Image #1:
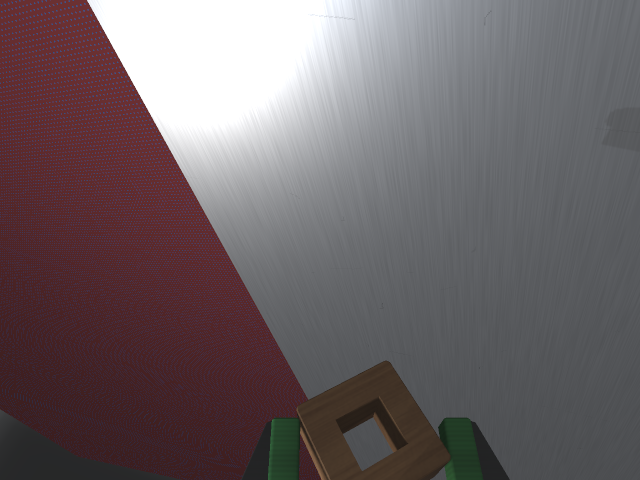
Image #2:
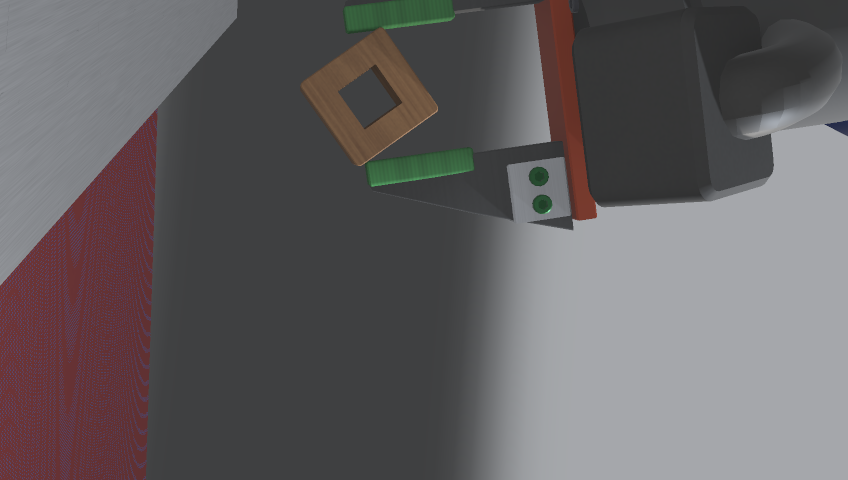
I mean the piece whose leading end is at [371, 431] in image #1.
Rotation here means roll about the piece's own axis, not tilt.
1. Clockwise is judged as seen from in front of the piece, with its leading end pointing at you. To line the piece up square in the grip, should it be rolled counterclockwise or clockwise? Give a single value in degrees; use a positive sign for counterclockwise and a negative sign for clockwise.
-27
